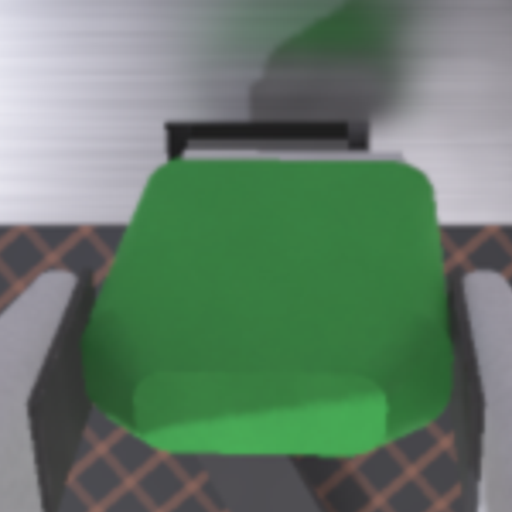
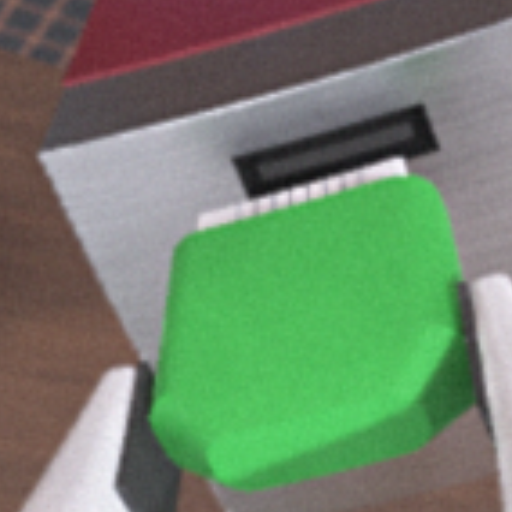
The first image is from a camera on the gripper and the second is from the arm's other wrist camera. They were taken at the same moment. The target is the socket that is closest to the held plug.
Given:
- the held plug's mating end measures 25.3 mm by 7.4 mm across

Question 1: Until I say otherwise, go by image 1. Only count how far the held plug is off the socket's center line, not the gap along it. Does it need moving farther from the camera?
Yes.
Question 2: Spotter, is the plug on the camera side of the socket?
Yes
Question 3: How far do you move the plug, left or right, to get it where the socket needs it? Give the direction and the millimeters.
3.6 mm left
